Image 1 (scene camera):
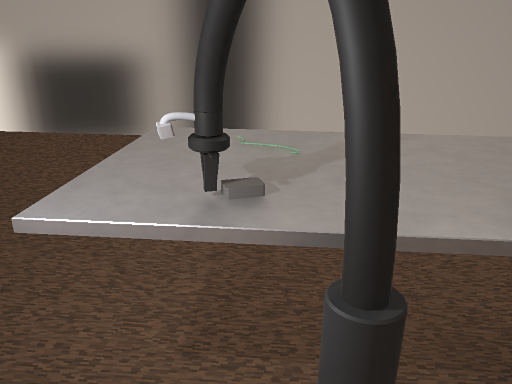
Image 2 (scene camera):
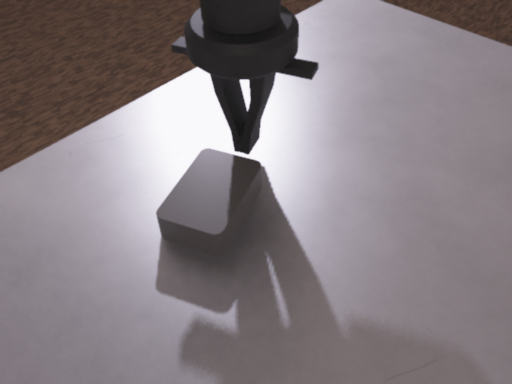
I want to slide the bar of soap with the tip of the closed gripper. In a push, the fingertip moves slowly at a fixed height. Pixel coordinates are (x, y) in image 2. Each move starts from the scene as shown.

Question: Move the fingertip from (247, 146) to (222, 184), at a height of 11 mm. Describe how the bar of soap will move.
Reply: It slides along with almost no turn.

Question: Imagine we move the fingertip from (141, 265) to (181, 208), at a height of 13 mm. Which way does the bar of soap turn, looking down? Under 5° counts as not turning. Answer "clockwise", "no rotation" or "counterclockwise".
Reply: clockwise

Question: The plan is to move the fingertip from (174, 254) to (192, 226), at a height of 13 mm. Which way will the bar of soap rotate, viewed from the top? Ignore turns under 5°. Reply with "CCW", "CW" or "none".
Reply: none

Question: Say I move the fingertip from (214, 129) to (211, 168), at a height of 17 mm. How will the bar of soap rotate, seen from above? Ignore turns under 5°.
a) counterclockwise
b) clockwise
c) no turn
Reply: c

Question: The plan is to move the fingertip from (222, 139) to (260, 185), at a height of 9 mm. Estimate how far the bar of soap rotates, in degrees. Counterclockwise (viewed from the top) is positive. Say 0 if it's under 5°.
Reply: -26

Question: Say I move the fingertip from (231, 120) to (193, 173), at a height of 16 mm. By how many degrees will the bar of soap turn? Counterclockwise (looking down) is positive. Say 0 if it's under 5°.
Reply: 20
